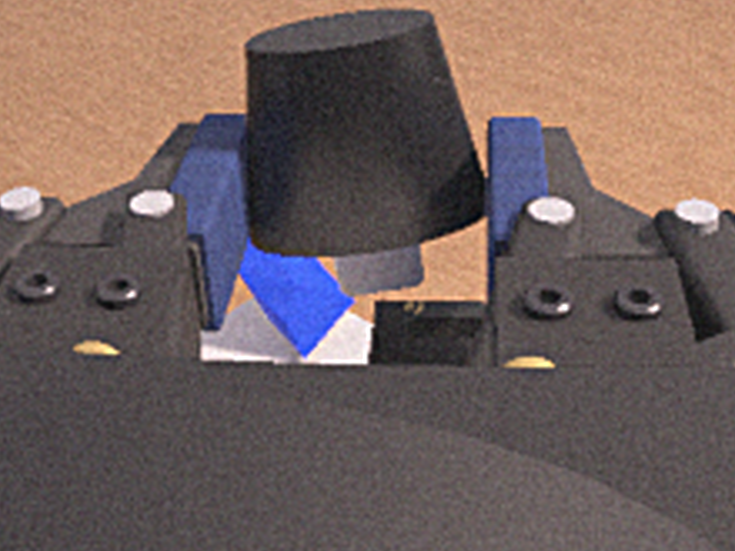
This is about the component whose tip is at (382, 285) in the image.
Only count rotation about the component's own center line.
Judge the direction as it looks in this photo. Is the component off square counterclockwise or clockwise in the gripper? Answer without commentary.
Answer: counterclockwise
